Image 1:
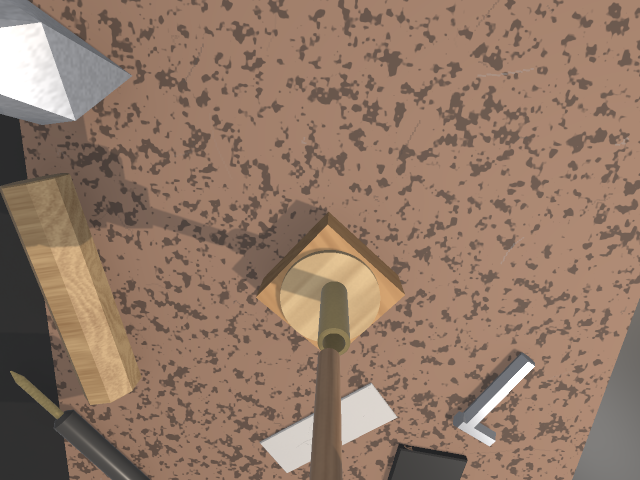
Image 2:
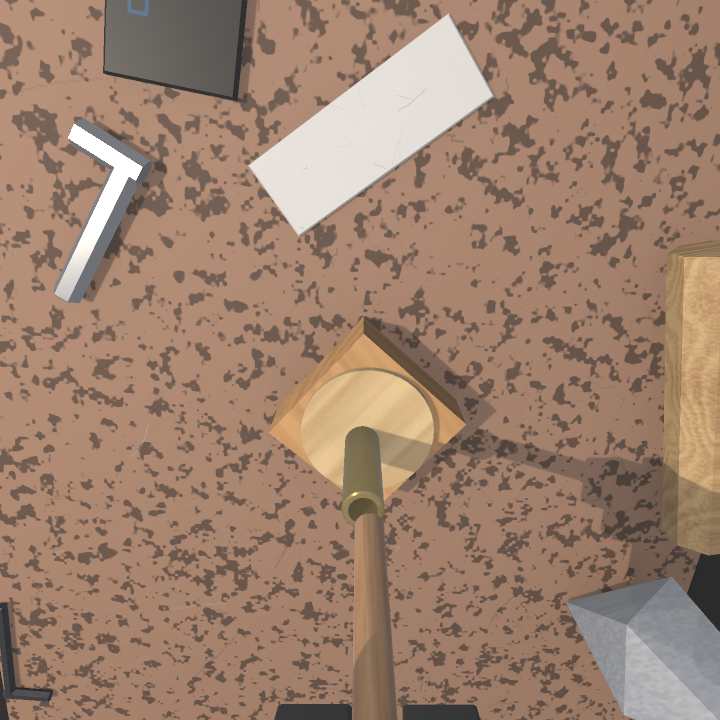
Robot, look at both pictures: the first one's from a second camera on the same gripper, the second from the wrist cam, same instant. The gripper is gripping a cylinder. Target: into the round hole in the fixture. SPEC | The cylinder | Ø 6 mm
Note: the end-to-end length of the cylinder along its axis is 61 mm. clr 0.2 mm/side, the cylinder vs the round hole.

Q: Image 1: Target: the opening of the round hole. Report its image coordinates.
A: (333, 343)
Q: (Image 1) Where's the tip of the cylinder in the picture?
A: (328, 357)
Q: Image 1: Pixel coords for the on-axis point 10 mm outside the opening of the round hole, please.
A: (333, 364)
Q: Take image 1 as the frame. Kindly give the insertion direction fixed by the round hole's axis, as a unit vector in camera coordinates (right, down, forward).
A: [0.03, -0.32, 0.95]
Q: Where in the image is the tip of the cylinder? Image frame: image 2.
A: (369, 525)
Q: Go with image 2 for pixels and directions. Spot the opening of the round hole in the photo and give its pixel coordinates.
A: (362, 510)
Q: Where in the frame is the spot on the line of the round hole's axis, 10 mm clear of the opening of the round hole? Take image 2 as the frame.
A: (363, 540)
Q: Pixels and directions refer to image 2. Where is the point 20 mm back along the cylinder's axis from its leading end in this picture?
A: (371, 598)
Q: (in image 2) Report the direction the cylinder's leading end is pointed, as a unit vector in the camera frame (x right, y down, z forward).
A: [-0.02, -0.33, 0.94]
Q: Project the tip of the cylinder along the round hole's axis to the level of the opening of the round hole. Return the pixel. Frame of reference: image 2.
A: (368, 508)
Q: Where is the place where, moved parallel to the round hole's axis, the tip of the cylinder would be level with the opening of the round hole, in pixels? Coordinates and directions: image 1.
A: (329, 345)
